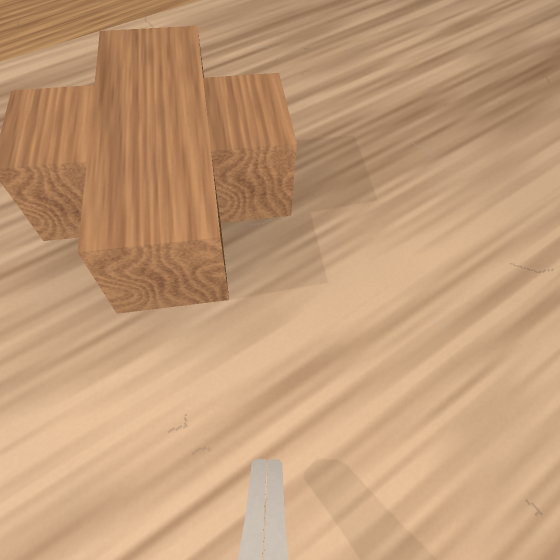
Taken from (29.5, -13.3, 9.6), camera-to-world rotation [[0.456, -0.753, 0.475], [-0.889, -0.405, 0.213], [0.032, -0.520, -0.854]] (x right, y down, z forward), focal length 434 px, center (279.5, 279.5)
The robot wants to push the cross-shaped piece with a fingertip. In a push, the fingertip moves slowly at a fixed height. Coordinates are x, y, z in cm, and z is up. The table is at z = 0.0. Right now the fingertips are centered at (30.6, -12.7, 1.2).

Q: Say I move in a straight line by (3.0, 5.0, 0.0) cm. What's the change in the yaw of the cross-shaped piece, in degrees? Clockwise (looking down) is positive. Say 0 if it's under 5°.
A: 8

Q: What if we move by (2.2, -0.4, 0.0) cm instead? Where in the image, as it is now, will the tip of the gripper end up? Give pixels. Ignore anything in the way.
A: (336, 374)

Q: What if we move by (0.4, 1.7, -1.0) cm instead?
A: (207, 415)
